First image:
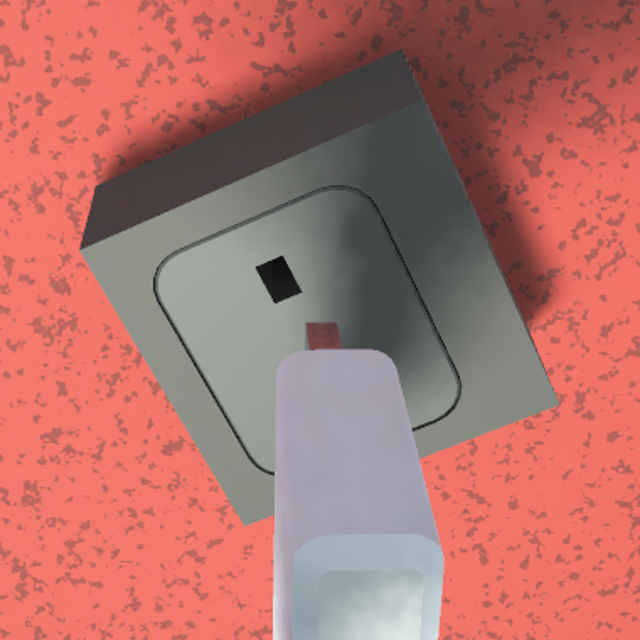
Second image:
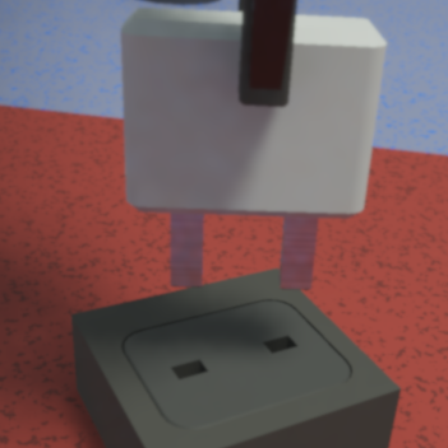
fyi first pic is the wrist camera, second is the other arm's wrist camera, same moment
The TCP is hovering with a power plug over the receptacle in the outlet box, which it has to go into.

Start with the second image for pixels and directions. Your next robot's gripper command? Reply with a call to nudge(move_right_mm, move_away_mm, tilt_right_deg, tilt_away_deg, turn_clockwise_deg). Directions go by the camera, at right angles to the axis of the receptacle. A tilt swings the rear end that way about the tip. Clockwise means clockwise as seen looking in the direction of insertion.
nudge(0.0, -0.1, 1, -1, -26)
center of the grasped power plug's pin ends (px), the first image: (318, 413)
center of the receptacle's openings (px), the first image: (310, 339)
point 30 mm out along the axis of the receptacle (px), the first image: (323, 467)
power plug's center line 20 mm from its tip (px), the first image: (331, 511)
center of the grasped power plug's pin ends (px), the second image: (240, 284)
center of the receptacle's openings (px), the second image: (236, 356)
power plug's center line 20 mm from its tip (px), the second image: (245, 195)
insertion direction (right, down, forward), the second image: [-0.07, 0.85, 0.52]
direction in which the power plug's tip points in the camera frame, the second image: [-0.06, 0.86, 0.50]
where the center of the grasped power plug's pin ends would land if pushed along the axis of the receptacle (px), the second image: (236, 356)
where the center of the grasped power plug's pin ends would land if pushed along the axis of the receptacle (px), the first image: (310, 339)
